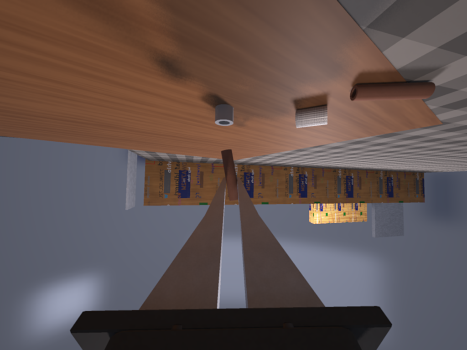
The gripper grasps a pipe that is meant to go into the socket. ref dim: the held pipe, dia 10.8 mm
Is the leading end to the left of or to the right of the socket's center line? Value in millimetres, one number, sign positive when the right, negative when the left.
2.7
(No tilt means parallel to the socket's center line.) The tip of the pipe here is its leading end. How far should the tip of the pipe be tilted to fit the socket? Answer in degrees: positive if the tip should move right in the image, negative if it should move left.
+11°
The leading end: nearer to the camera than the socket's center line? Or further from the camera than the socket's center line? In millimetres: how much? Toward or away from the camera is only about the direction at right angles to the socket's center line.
Can't tell exactly from this view: probably between 4.0 mm nearer and 8.0 mm further. I'd look again from closer, or from another side.
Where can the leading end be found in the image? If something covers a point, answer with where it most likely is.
[226, 150]
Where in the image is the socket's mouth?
[224, 122]
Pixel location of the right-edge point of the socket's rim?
[229, 123]
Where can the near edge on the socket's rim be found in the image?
[224, 120]
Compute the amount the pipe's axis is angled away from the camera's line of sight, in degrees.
80
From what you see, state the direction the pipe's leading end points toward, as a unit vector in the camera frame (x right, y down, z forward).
[-0.17, -0.98, 0.03]
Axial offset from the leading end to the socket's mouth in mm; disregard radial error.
27.2 mm
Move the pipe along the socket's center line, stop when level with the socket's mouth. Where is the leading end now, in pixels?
[226, 123]
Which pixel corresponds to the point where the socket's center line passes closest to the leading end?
[223, 150]
